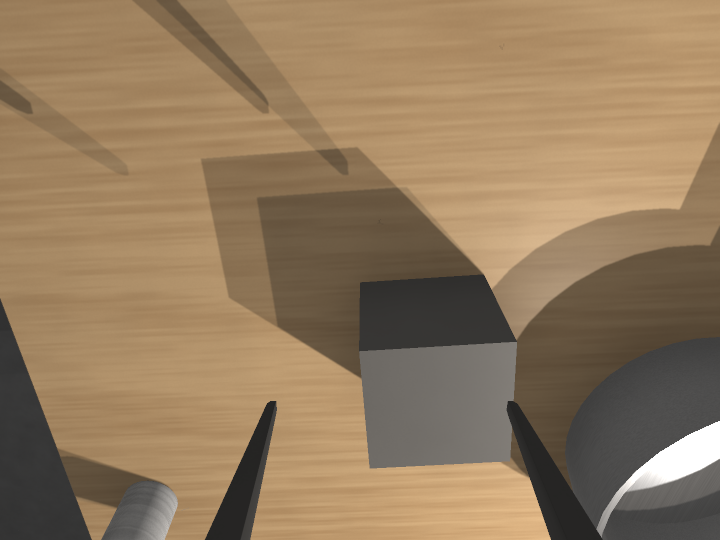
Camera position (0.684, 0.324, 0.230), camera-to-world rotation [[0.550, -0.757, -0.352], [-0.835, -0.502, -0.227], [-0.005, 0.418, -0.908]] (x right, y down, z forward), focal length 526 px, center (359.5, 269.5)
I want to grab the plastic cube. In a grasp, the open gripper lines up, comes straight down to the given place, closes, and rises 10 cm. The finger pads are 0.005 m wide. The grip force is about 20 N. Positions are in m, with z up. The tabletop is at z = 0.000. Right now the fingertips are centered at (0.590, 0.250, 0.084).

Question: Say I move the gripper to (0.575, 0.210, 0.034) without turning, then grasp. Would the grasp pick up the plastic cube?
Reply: Yes.

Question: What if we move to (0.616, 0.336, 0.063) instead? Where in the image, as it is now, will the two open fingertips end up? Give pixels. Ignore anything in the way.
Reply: (98, 195) and (341, 194)

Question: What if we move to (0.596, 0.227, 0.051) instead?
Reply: (344, 368) and (540, 368)

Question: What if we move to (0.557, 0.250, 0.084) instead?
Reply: (233, 463) and (450, 463)

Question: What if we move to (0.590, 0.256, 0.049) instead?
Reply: (275, 341) and (472, 341)

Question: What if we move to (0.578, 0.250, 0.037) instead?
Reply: (279, 352) and (463, 352)

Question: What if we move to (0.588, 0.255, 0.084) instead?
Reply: (259, 401) and (491, 402)

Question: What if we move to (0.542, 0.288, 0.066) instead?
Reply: (137, 413) and (341, 413)

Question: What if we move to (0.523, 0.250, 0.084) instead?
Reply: (192, 518) and (397, 518)
